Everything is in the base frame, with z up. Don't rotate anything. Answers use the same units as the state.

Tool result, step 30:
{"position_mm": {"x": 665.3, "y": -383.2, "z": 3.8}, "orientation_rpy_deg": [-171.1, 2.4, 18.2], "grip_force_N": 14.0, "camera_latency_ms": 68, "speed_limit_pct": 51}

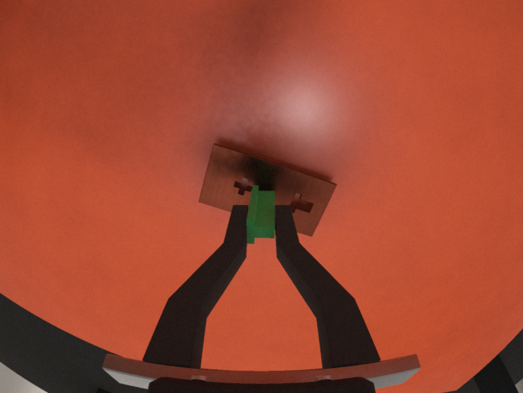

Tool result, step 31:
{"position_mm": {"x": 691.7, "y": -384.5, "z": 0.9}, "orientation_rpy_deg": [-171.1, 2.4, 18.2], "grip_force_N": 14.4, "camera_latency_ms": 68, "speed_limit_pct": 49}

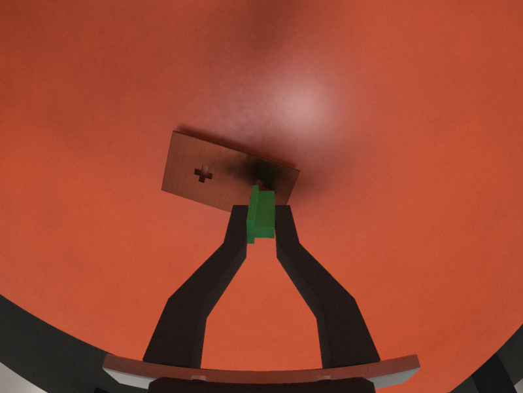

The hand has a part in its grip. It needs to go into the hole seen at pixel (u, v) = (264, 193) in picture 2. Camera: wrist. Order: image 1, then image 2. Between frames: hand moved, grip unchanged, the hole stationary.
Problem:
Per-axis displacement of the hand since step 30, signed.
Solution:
{"x": 26.4, "y": -1.3, "z": -2.9}
